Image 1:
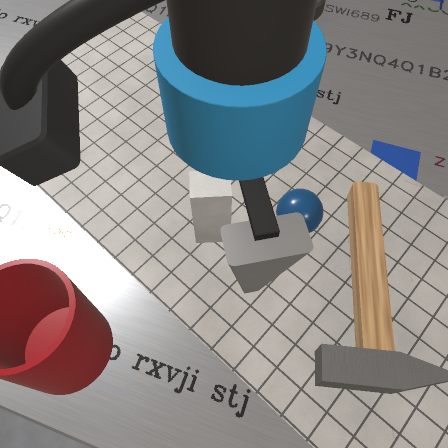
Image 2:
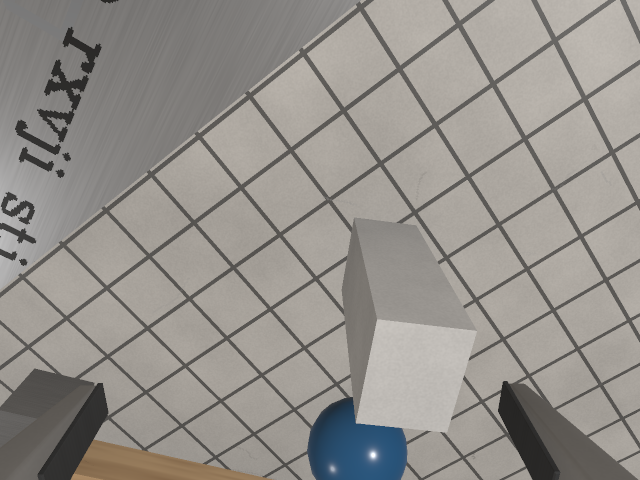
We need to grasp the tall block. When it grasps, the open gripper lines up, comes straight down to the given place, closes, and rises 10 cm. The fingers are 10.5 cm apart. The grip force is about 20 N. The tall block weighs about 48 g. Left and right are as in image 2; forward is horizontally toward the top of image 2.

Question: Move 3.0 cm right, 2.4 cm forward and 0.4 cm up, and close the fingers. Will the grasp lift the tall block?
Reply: Yes.
